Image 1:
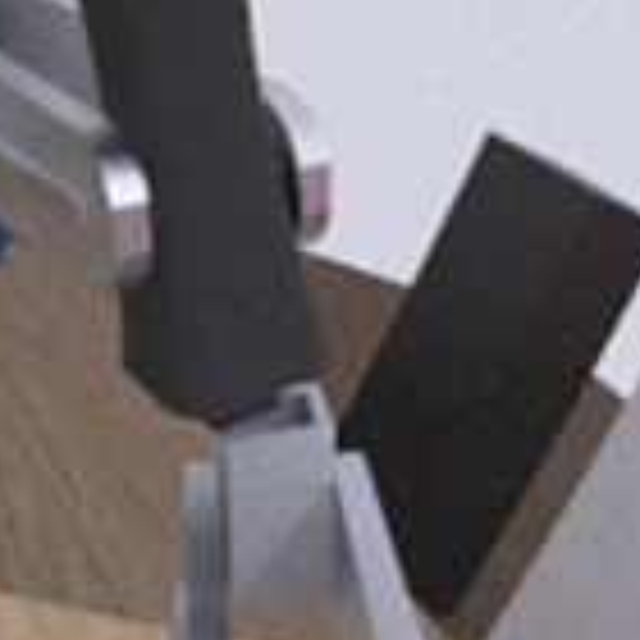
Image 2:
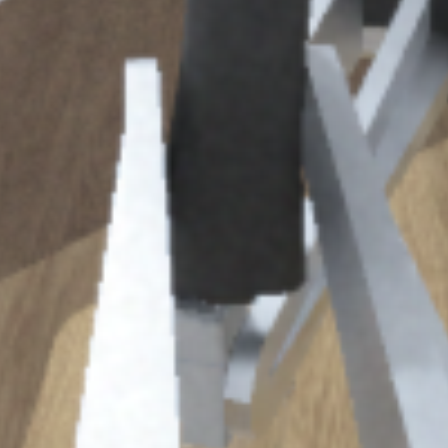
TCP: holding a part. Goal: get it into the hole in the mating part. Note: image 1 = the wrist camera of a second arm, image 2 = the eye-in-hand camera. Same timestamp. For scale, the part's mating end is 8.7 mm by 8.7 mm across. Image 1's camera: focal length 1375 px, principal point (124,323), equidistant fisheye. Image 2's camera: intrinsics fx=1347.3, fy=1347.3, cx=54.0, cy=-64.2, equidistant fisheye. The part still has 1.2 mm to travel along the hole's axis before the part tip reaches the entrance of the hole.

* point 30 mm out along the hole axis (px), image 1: (259,160)
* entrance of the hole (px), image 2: (189,288)
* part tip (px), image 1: (231,405)
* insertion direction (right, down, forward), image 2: [0.10, 0.92, 0.38]
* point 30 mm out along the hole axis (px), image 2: (177,96)
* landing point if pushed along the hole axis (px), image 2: (222,292)
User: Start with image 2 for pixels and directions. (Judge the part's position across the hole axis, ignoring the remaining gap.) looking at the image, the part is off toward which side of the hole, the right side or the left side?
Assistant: the right side
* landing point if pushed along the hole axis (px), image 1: (232,414)
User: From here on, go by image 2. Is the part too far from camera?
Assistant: No
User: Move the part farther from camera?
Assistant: Yes
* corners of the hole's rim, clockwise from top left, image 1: (229,396), (303,389), (316,424), (237,431)
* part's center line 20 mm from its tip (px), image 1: (205,248)
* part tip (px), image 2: (222,285)
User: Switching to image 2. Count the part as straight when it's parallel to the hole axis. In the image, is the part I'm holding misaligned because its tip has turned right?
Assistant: No
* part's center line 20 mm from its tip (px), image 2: (234,156)
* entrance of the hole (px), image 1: (271,410)
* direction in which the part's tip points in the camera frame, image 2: [-0.01, 0.93, 0.37]
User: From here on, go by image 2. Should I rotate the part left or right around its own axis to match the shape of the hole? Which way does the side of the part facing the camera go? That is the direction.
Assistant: left
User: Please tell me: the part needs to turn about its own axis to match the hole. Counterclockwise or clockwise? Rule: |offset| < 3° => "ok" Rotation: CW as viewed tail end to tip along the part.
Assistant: clockwise
